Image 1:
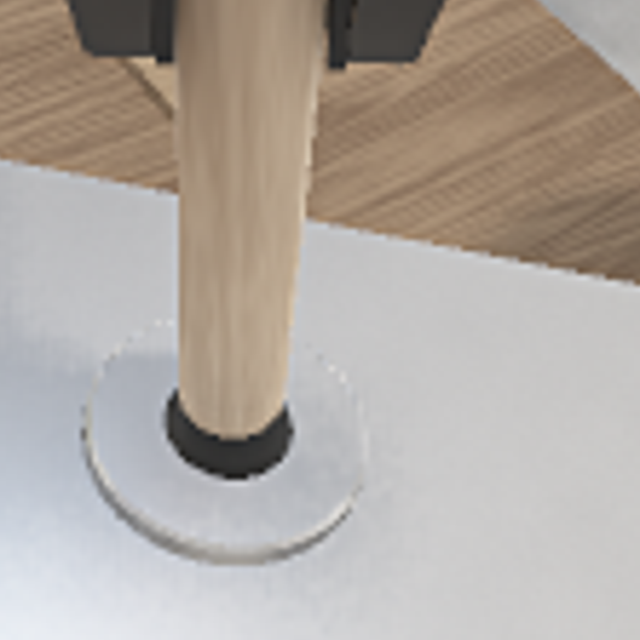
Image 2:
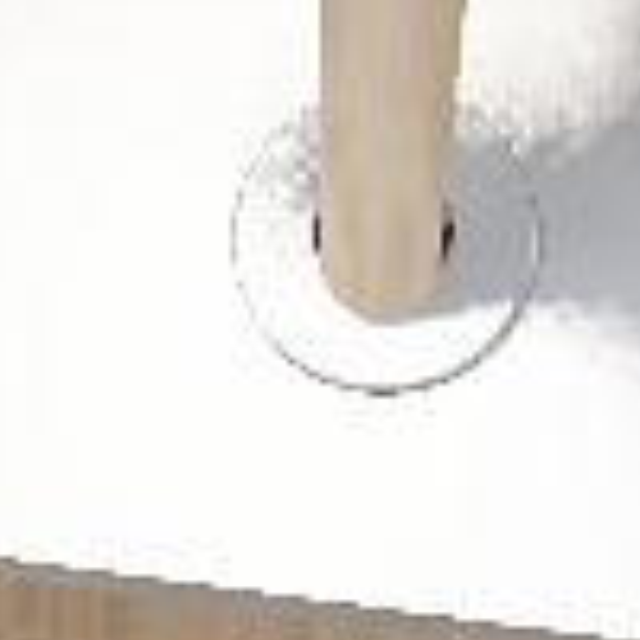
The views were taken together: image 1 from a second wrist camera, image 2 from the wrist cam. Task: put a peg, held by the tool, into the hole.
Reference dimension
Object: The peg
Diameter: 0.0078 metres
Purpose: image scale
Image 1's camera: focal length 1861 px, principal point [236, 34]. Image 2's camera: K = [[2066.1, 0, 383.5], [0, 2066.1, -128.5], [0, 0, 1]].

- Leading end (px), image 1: [232, 387]
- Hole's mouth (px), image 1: [228, 424]
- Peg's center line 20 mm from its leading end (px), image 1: [238, 258]
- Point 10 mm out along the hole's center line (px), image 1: [251, 339]
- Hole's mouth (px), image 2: [382, 231]
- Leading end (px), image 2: [379, 264]
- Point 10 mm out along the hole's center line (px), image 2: [364, 195]
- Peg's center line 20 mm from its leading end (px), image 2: [386, 119]
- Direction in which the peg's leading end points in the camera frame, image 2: [-0.02, 0.58, 0.82]
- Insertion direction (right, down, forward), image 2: [0.11, 0.39, 0.92]
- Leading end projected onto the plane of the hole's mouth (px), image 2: [381, 268]
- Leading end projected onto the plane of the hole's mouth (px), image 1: [229, 396]

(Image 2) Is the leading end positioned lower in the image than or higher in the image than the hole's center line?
Lower

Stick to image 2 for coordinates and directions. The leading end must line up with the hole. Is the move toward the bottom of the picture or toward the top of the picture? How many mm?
2 mm up

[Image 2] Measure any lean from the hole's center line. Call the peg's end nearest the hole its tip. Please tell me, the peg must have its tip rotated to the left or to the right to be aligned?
To the right.

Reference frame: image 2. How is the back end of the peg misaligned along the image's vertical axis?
Tilted up

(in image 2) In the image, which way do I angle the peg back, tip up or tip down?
Tip up

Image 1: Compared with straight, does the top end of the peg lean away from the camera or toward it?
toward

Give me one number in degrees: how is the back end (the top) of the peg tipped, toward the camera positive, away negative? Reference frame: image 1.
+14°
